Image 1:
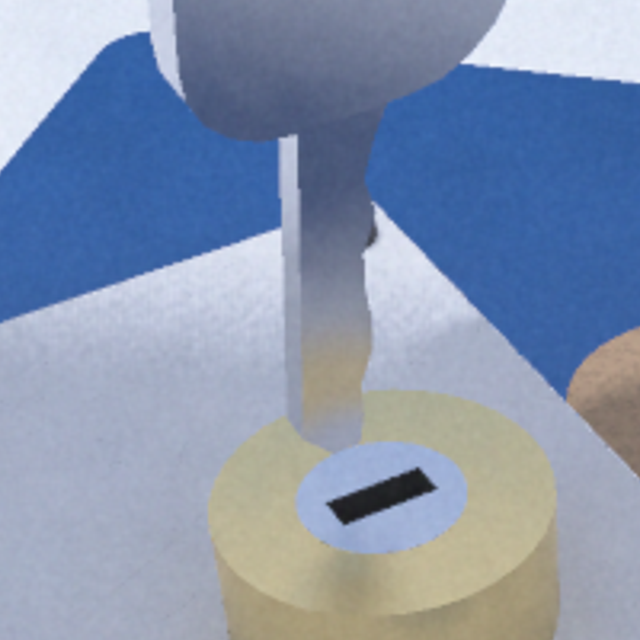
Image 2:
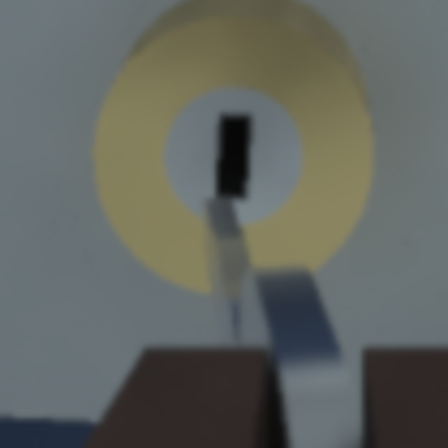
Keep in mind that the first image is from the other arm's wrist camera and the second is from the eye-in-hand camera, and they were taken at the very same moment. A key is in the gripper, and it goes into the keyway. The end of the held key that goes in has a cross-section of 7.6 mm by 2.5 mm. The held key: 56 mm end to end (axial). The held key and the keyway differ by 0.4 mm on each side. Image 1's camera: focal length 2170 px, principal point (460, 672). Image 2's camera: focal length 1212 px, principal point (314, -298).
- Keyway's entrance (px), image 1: (381, 496)
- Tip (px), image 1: (339, 437)
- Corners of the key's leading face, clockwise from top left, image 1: (318, 432), (343, 421), (360, 443), (334, 453)
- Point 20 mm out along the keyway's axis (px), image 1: (359, 285)
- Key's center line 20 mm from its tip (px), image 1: (339, 241)
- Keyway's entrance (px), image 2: (233, 156)
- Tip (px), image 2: (216, 209)
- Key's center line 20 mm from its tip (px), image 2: (243, 315)
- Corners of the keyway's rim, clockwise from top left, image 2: (219, 112), (252, 114), (247, 199), (214, 197)
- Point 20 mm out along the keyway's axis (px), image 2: (217, 247)
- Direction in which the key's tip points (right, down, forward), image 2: [-0.18, 0.01, 0.98]
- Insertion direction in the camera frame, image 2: [0.00, 0.00, 1.00]
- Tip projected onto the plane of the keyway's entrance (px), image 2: (222, 182)
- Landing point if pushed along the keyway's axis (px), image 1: (346, 501)
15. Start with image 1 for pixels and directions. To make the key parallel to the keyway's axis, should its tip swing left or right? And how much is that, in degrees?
5° right
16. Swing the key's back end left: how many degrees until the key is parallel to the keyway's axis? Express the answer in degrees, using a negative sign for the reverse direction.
5
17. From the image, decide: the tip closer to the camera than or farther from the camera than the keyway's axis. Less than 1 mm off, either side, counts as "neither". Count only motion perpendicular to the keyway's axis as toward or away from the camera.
neither
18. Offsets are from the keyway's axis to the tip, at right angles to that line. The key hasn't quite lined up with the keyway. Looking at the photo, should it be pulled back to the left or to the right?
It should be pulled back to the right.
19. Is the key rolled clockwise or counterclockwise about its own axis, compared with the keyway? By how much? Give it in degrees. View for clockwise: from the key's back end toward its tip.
3° counterclockwise
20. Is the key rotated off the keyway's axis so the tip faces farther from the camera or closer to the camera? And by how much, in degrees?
9° farther
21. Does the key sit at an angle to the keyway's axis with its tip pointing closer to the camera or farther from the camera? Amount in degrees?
9° farther
